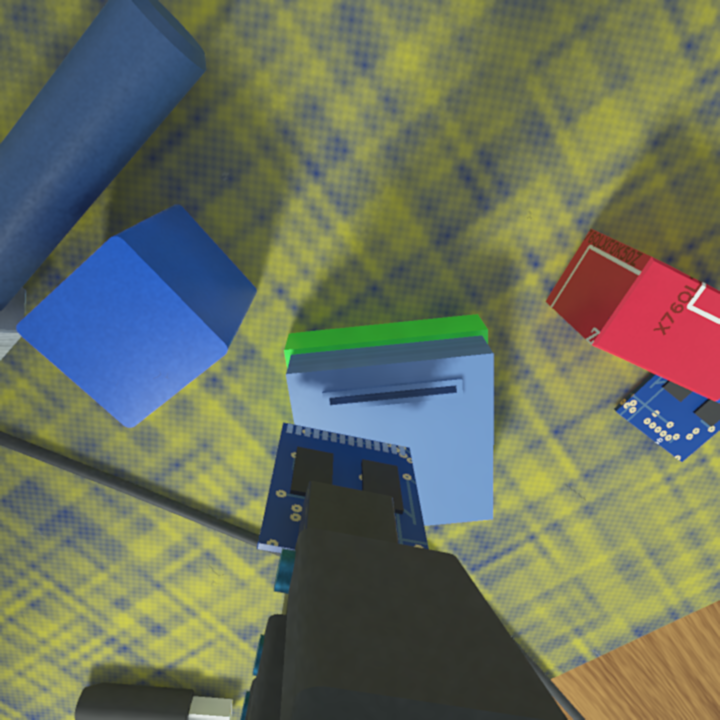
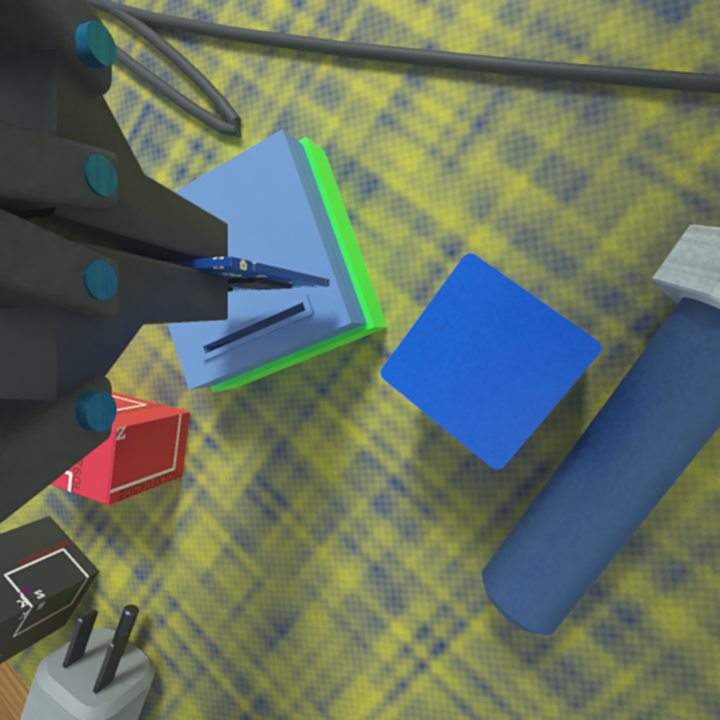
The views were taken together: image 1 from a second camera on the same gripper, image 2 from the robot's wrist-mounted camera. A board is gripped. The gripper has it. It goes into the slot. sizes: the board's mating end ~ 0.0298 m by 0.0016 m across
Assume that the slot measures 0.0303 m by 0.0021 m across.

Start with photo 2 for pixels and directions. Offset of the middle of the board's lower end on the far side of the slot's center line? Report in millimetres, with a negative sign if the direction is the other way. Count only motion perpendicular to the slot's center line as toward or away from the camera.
-8.0
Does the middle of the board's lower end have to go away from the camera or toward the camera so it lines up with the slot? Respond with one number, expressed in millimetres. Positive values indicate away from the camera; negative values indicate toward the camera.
8.0
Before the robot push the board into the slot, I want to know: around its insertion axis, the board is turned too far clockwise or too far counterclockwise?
Too far clockwise
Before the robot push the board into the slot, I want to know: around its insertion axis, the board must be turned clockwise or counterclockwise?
Counterclockwise
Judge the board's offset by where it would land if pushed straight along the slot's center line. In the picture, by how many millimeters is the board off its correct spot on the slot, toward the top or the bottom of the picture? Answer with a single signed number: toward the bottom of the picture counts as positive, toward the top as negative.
-10.3 mm
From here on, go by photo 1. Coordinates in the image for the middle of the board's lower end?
(346, 437)
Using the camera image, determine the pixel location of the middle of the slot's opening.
(392, 395)
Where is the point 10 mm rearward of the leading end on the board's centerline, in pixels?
(346, 463)
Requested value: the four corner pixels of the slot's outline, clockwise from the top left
(328, 397), (456, 385), (456, 392), (329, 405)
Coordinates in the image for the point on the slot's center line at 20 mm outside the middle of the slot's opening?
(400, 442)
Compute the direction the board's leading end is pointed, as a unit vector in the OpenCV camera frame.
[-0.02, -0.42, 0.91]
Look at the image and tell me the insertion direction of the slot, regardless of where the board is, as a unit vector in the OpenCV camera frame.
[-0.02, -0.41, 0.91]
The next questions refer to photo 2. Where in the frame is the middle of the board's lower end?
(269, 286)
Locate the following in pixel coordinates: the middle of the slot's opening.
(252, 329)
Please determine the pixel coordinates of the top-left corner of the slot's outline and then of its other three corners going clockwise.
(202, 346), (302, 301), (305, 310), (205, 354)
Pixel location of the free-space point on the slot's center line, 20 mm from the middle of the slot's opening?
(201, 328)
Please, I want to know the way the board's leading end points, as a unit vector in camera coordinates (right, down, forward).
[0.34, -0.05, 0.94]
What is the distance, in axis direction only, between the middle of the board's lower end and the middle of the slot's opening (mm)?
7.1 mm
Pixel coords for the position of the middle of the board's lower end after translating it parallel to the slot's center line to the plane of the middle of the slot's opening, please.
(283, 288)
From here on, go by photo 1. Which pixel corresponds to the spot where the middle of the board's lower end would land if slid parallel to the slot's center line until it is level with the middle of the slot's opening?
(346, 421)
